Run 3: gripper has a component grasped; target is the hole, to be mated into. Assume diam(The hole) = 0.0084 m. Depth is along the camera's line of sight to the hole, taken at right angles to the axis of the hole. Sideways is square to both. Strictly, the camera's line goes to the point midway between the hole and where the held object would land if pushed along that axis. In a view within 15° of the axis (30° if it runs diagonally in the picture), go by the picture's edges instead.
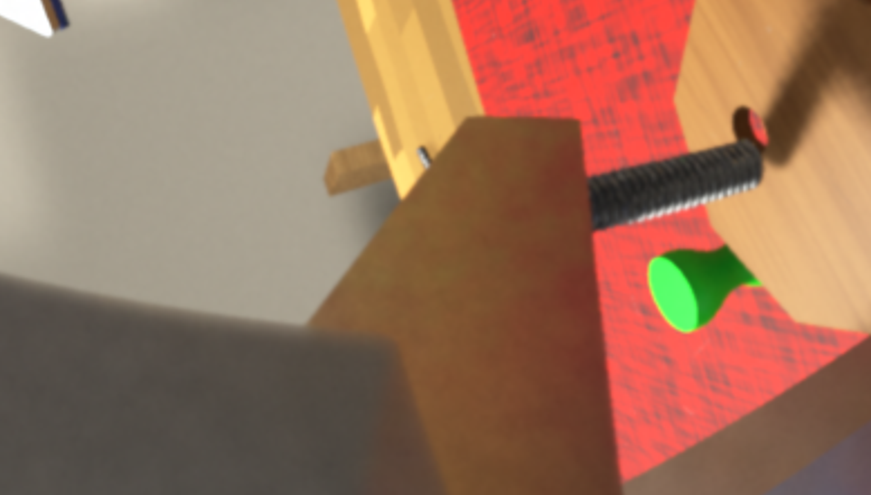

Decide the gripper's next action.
Swing the component's back end 7° down in the image and 4° farther from the camera, pivoting on its leading end. Shift the component 4.7 mm up in the image and 1.4 mm farther from the camera. Then push it straight in.

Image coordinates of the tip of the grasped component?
[748, 164]

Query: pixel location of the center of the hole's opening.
[748, 131]

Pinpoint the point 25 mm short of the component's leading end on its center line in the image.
[608, 200]

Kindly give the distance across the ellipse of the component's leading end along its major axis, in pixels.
50 px

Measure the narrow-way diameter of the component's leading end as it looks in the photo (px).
31 px

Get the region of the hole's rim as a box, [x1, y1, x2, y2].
[731, 105, 766, 156]

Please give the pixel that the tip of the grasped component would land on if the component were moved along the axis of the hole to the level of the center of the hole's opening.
[765, 156]

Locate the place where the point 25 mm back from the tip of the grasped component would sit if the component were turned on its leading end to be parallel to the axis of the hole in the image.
[610, 222]
